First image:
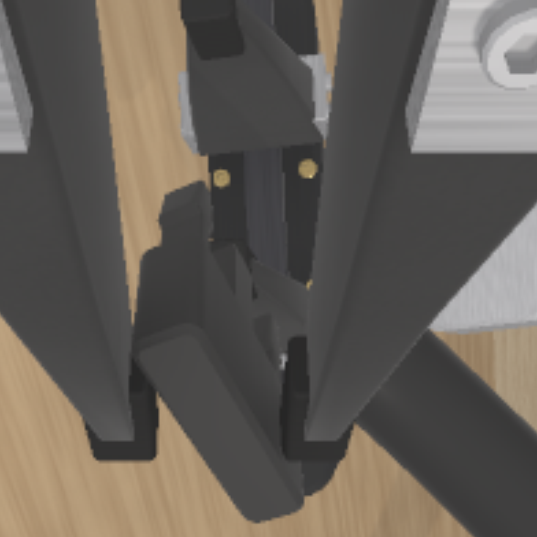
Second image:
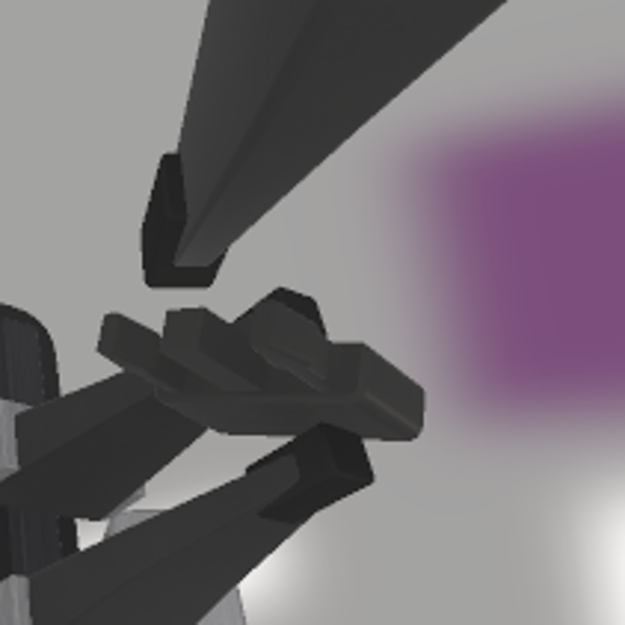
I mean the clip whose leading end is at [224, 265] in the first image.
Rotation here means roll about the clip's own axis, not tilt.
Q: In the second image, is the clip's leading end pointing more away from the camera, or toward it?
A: toward

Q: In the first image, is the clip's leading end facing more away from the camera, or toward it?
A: away

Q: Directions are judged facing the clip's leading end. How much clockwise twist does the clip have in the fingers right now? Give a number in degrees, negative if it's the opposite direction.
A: 24
